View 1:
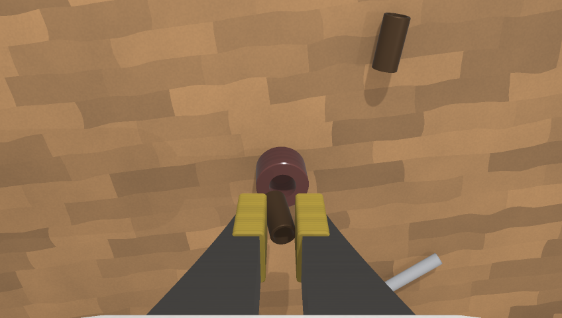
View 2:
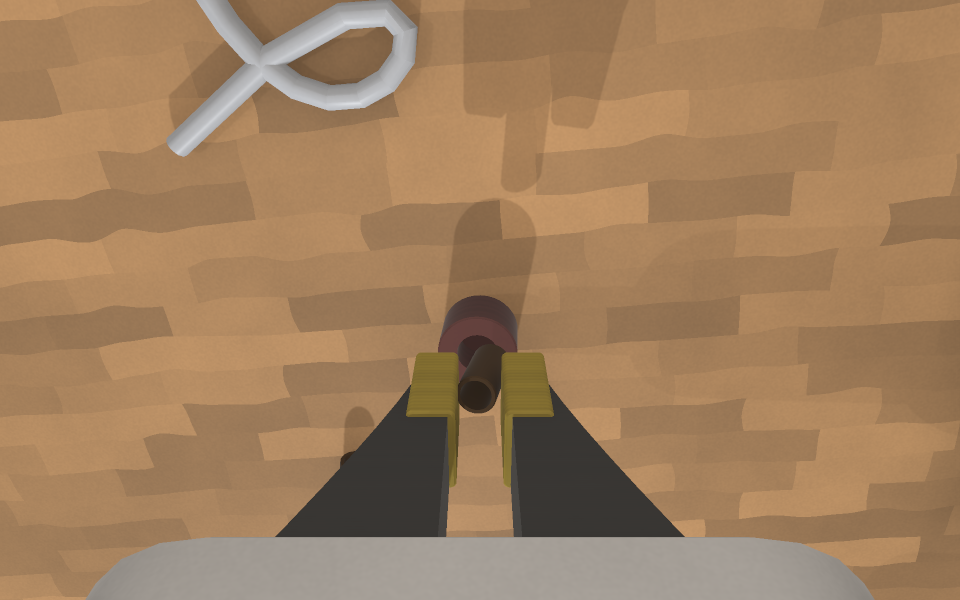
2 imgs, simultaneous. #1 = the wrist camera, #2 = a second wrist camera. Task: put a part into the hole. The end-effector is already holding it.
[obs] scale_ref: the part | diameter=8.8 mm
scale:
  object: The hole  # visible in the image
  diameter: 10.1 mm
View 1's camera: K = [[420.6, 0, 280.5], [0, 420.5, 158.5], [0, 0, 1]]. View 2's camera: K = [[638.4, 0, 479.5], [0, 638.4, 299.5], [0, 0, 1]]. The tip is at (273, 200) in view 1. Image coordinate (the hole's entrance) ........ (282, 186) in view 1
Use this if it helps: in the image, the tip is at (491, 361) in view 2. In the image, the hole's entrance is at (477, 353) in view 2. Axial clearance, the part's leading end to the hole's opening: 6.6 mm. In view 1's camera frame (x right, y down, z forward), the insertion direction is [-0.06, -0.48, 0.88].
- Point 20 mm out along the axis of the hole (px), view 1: (286, 218)
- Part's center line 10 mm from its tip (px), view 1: (278, 218)
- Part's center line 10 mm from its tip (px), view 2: (483, 379)
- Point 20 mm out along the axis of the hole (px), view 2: (472, 397)
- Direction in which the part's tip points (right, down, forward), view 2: [0.20, -0.31, 0.93]
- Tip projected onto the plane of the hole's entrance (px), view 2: (492, 348)
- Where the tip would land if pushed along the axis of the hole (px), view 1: (272, 190)
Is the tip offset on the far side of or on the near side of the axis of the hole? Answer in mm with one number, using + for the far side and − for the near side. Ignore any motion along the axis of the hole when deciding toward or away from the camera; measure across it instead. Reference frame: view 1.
1.3
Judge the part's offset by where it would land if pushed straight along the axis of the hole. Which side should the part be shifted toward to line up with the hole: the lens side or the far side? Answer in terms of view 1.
the lens side
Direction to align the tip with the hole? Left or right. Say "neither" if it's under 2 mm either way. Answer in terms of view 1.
Right
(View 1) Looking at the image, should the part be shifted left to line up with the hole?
No
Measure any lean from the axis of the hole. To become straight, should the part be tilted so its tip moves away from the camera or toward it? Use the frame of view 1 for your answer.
It should be tilted so its tip moves away from the camera.
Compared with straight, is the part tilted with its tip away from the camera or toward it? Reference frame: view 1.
It's tilted with its tip toward the camera.
